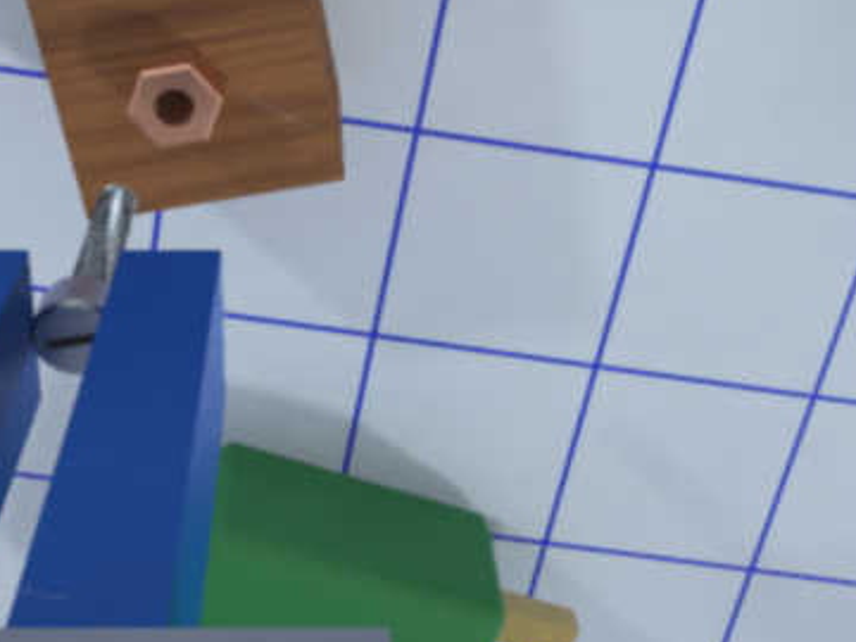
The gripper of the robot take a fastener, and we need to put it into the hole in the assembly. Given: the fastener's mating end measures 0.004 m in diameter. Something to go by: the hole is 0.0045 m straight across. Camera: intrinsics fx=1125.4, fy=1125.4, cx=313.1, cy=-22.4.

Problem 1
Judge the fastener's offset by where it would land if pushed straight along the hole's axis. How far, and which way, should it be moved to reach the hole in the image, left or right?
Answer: 3 mm right
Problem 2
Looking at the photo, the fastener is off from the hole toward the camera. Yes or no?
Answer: No
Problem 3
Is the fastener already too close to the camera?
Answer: No
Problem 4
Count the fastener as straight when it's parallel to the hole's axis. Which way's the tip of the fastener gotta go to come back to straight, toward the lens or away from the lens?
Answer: Away
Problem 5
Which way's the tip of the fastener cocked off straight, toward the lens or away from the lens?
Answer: Toward
